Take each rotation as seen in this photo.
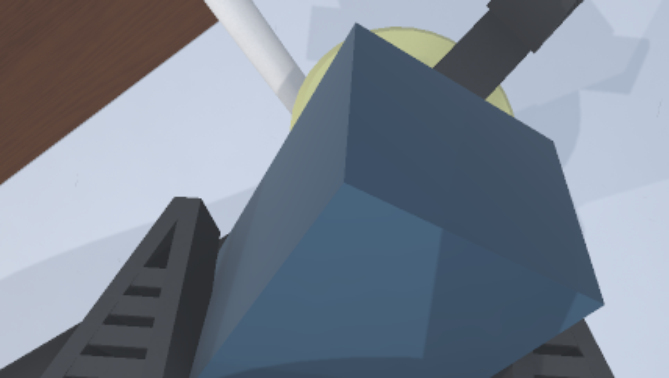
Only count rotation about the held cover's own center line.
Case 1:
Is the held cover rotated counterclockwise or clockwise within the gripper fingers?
clockwise
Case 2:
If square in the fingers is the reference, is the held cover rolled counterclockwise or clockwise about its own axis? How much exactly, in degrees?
clockwise, 28.8 degrees
